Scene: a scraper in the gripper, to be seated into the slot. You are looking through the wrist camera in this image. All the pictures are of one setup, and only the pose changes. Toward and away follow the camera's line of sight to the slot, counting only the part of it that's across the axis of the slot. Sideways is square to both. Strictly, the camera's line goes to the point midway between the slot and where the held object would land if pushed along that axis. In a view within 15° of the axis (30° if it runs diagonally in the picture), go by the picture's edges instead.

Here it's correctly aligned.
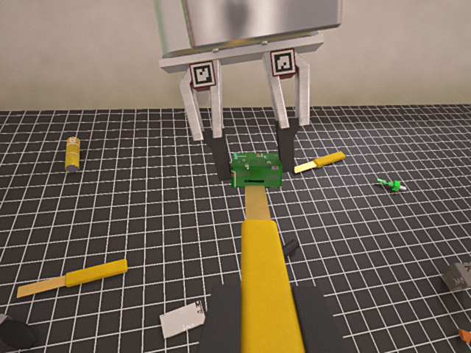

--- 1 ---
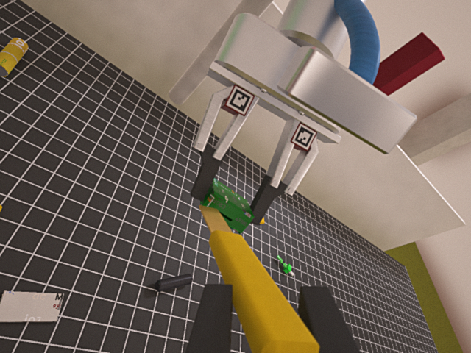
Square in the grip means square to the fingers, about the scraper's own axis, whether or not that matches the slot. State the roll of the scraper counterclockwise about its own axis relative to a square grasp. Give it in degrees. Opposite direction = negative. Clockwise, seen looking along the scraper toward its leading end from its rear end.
-17
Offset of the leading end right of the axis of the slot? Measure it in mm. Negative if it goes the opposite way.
-10.9
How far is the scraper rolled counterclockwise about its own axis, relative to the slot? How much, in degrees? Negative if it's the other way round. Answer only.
18
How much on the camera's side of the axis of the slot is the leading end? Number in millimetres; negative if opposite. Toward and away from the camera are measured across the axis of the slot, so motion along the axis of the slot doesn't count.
9.7
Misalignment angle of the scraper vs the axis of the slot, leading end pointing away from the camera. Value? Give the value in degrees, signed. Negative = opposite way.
4
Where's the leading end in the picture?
[207, 207]
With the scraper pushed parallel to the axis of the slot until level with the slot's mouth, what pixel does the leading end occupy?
[207, 205]

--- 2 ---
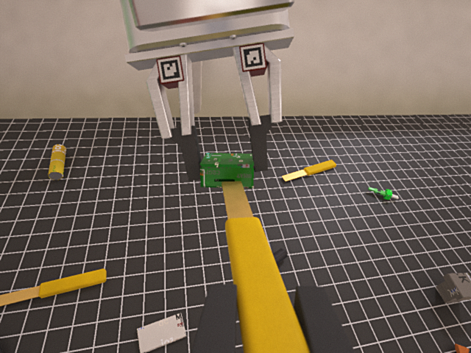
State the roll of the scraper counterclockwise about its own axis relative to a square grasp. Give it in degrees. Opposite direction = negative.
0
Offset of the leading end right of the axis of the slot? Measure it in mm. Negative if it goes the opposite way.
5.0
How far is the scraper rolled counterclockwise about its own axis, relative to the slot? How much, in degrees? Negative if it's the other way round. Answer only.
0
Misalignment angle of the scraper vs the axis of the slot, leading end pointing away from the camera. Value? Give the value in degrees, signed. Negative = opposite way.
-3
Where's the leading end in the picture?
[231, 181]
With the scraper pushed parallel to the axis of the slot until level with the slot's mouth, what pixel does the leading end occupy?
[231, 181]

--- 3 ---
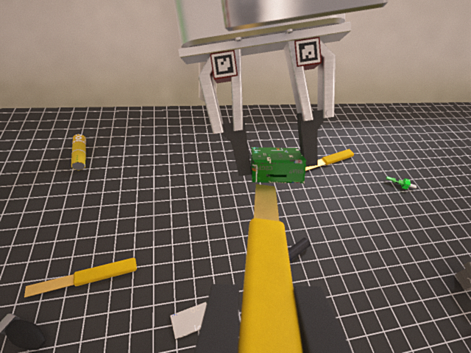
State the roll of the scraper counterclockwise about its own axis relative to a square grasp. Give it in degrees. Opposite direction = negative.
-5
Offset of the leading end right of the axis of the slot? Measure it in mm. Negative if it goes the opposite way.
-9.3
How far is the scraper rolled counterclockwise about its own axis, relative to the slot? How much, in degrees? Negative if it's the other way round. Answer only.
-5
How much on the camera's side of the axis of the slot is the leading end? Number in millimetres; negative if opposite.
-3.4
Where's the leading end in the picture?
[265, 185]
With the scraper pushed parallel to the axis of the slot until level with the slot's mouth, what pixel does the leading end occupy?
[265, 183]

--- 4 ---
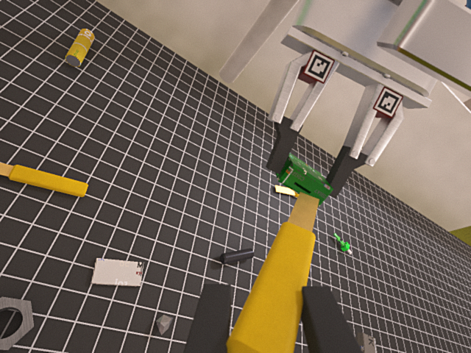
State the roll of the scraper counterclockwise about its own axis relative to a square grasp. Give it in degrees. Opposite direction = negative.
-15
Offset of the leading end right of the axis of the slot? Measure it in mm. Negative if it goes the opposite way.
1.7
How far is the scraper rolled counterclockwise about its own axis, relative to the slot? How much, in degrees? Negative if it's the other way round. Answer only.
18
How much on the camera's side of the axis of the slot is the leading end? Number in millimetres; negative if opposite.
-2.5
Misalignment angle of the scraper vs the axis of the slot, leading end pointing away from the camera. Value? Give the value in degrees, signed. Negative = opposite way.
12
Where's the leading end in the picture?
[309, 195]
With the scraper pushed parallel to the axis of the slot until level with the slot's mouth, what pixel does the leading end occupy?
[306, 189]

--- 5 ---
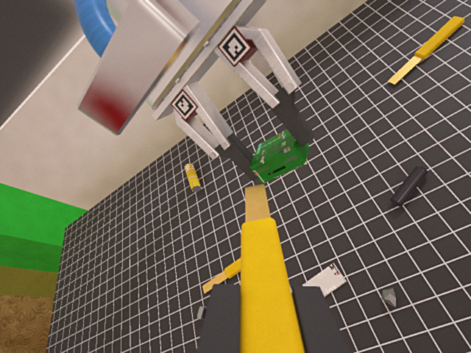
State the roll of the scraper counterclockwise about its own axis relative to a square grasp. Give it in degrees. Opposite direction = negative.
14
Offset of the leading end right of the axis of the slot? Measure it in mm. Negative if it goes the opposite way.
-11.6
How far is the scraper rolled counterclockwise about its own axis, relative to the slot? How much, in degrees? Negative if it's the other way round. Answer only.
-23
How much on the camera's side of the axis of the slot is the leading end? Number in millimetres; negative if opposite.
-9.8
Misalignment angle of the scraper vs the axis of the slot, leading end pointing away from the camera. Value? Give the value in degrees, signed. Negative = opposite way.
18
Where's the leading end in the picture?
[254, 186]
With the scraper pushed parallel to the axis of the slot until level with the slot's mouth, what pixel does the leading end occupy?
[258, 176]
